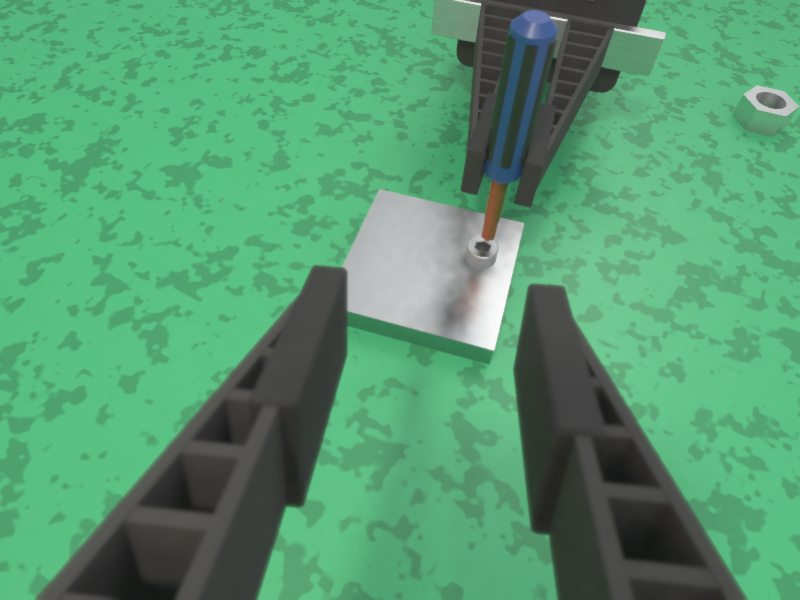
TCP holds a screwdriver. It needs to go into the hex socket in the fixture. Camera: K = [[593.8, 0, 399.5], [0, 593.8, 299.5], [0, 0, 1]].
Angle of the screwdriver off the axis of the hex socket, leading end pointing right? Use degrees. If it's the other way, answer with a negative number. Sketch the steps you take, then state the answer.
Leading end at (488, 236)
50 mm back along its center line: (510, 135)
If it were straight, that would be at (511, 135)
The difference has a component of 1.2 px left
At about 2.93 px/mm, that's 1.2 / 2.93 = 0.4 mm
Its top leans asin(0.4 / 50) = 0° that way
Answer: 0
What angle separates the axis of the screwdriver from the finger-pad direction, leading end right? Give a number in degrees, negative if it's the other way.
0
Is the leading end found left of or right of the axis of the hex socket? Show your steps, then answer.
Leading end at (488, 236), hex socket at (482, 246)
Gap along the axis ≈ 5.8 mm
Pushed straight in, it lands at (485, 246)
Its miss has a component of 2.9 px right
Scale that way ≈ 2.41 px/mm
Offset = 2.9 / 2.41 = 1.2 mm
Answer: right
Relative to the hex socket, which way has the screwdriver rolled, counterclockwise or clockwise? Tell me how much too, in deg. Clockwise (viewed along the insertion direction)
0°
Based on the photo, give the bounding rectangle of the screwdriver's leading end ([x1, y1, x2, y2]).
[481, 231, 495, 241]
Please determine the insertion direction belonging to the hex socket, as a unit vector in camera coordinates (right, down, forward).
[-0.04, 0.61, 0.79]
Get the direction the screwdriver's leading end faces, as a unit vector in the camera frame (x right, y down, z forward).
[-0.04, 0.61, 0.79]
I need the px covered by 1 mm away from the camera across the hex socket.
1.7
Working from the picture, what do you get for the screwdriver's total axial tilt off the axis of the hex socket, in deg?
0
